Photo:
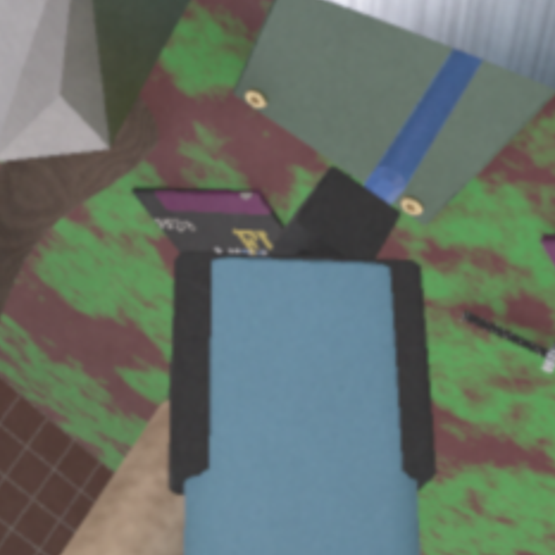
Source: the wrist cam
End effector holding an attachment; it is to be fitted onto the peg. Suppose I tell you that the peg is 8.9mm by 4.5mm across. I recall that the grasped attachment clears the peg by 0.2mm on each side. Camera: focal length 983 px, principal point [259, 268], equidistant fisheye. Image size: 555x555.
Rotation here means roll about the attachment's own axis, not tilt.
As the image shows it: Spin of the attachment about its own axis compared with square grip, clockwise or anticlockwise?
clockwise

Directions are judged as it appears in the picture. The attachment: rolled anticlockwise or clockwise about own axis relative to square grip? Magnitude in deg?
clockwise, 11.3 deg

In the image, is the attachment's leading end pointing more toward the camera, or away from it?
away

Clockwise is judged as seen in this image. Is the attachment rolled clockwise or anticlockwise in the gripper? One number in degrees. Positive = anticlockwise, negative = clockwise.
-11.3
